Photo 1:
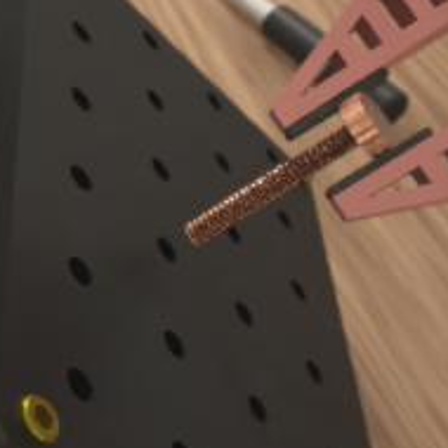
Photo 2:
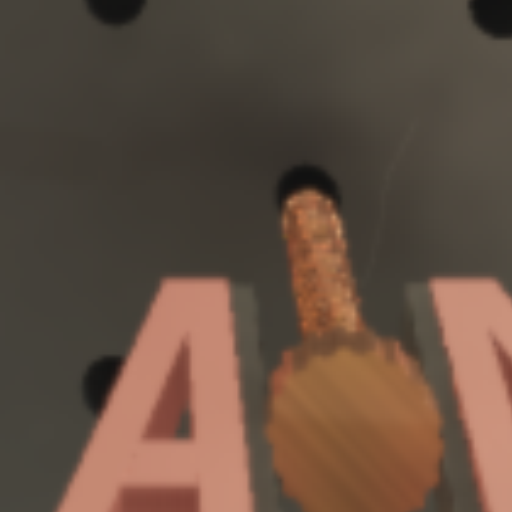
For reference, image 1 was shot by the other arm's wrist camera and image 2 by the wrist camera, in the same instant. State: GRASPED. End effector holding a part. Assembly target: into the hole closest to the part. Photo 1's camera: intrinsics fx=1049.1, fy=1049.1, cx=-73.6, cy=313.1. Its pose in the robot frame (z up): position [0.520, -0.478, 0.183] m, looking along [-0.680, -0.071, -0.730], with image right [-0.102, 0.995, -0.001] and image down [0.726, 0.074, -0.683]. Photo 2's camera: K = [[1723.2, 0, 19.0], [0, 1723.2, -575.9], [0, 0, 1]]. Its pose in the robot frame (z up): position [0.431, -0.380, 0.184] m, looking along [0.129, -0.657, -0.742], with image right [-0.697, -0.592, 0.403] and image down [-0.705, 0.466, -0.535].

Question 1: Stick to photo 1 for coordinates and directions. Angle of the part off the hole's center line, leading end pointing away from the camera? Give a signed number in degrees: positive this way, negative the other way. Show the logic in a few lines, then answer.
If it were straight, the part would be seen about 68° from end-on
It's seen about 68° from end-on
Its tail end leans 68 - 68 = 0°
=> 0
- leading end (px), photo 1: [191, 235]
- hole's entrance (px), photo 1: [167, 249]
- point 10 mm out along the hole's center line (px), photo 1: [217, 218]
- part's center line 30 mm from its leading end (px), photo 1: [359, 130]
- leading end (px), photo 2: [309, 218]
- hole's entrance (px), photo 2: [307, 197]
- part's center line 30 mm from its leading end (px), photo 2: [349, 415]
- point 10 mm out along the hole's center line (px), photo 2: [318, 248]
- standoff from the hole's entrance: 5.0 mm
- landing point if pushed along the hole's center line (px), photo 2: [305, 194]
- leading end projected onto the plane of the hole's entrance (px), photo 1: [167, 250]
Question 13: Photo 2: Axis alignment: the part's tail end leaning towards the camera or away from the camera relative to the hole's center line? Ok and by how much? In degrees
0°
